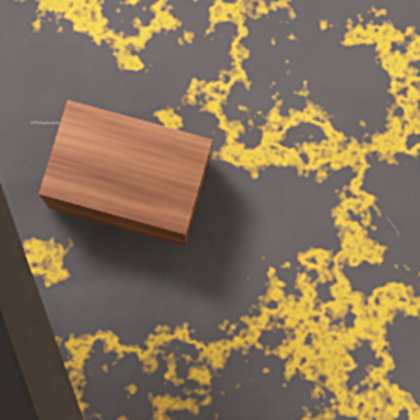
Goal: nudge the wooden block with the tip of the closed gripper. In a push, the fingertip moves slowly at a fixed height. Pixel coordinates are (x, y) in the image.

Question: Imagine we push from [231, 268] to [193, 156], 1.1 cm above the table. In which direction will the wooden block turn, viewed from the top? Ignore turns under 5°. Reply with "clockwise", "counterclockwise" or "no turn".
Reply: counterclockwise
